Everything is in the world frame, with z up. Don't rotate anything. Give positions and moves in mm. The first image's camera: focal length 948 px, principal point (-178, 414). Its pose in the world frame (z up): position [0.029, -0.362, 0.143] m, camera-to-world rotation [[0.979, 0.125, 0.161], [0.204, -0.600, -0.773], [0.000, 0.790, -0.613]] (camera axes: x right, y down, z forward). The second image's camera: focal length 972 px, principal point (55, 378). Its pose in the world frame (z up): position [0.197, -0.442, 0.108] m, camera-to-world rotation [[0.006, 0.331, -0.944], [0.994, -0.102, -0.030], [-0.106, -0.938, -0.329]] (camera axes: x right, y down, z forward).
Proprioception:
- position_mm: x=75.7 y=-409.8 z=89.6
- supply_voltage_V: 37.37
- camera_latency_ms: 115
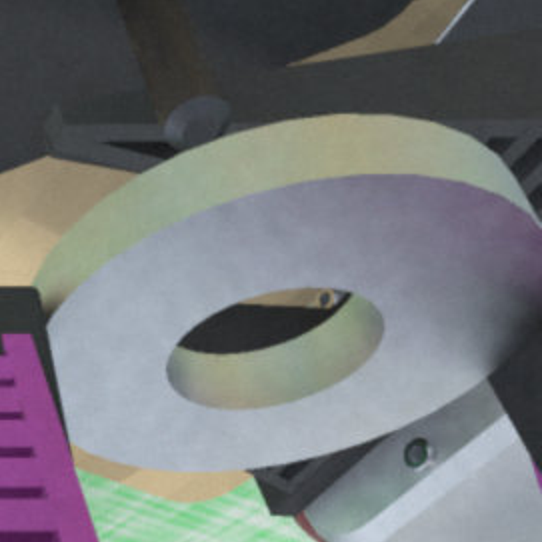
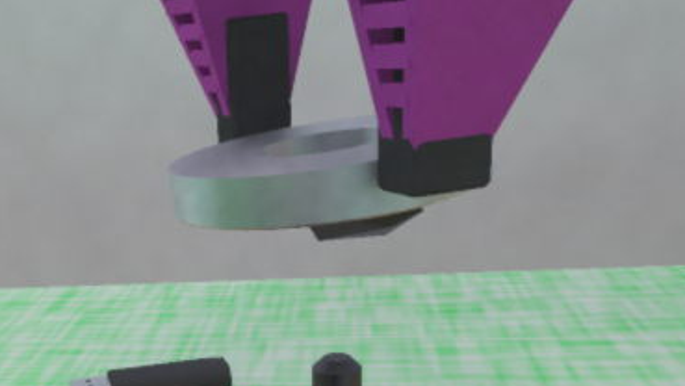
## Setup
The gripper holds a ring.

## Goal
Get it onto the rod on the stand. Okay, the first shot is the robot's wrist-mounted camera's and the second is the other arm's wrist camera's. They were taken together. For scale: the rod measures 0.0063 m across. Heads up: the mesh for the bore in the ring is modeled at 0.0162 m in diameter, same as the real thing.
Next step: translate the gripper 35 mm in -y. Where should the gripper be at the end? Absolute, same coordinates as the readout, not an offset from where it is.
x=75.7 y=-444.8 z=89.6
